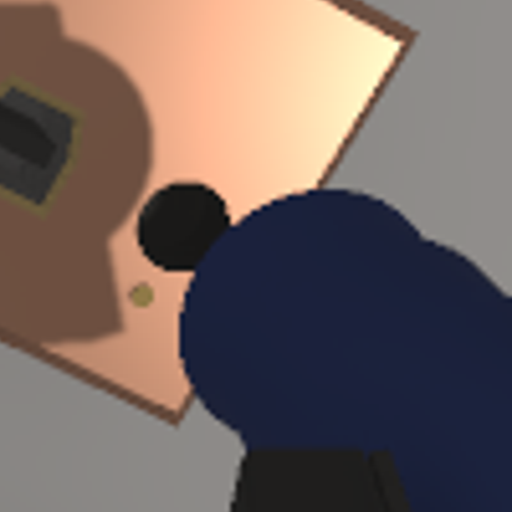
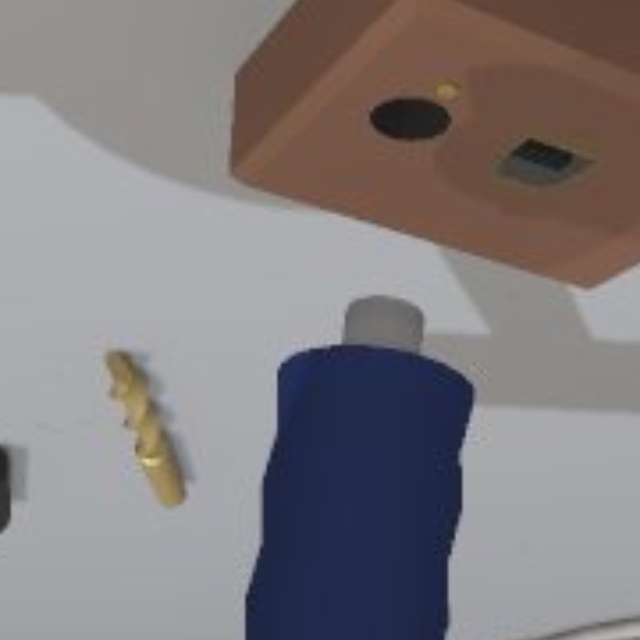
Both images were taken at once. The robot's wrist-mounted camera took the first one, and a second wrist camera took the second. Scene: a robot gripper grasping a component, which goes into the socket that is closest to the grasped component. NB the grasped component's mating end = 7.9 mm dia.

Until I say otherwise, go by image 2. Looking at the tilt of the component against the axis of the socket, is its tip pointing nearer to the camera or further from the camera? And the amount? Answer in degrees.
2° further
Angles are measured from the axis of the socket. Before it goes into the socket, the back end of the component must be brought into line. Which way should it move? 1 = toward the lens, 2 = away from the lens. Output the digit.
2
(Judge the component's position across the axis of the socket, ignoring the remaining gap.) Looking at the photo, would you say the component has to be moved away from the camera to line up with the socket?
No
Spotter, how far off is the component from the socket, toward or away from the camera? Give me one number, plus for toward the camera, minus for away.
-0.9 mm
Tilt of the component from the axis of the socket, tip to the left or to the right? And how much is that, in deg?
4° right
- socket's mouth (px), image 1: (183, 226)
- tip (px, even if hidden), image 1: (269, 284)
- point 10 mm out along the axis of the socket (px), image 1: (214, 259)
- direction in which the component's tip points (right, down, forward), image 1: [-0.14, -0.38, 0.92]
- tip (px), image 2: (385, 312)
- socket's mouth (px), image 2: (410, 120)
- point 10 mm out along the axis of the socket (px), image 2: (405, 213)
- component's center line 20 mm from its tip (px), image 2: (360, 505)
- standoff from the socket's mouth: 20.1 mm
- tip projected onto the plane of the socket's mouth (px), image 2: (395, 124)
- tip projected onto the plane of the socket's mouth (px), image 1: (200, 216)
